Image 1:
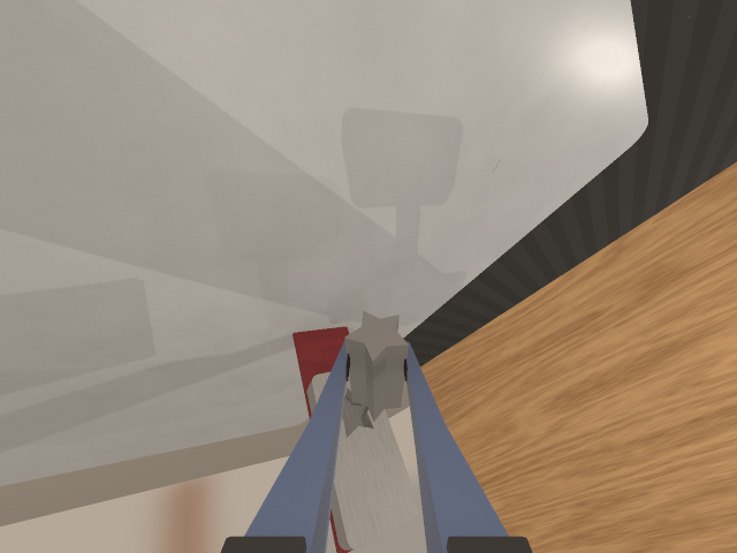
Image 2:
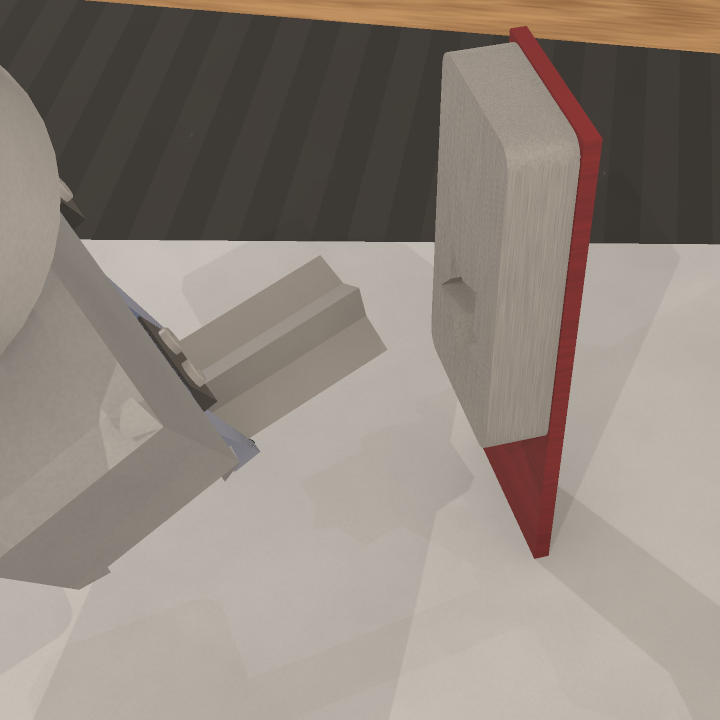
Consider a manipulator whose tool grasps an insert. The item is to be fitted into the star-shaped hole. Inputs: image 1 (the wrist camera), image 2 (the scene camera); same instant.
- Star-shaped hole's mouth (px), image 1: (354, 411)
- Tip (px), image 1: (377, 396)
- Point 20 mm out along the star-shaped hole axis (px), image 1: (363, 400)
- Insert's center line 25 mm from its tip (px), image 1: (377, 375)
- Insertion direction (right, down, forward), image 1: [-0.36, 0.66, 0.66]
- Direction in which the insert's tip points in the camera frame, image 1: [0.00, 0.75, 0.66]
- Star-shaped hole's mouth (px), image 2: (461, 308)
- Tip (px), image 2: (351, 308)
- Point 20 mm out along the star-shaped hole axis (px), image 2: (387, 322)
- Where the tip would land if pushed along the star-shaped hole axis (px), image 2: (454, 289)
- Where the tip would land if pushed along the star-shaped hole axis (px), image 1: (362, 411)
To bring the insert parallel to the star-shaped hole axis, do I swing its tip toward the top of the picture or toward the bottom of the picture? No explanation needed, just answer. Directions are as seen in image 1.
Up
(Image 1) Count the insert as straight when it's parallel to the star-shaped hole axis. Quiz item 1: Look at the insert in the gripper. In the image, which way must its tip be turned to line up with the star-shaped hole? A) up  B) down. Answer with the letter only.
A
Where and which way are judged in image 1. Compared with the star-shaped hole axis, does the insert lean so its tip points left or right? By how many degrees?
21° right
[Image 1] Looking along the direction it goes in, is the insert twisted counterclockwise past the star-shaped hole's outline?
Yes.
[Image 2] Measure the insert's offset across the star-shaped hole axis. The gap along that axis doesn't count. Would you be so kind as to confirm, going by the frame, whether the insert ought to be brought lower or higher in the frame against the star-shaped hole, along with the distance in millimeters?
Lower, 5 mm
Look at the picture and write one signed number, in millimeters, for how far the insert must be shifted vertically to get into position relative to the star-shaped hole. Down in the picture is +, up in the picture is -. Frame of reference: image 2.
+5 mm
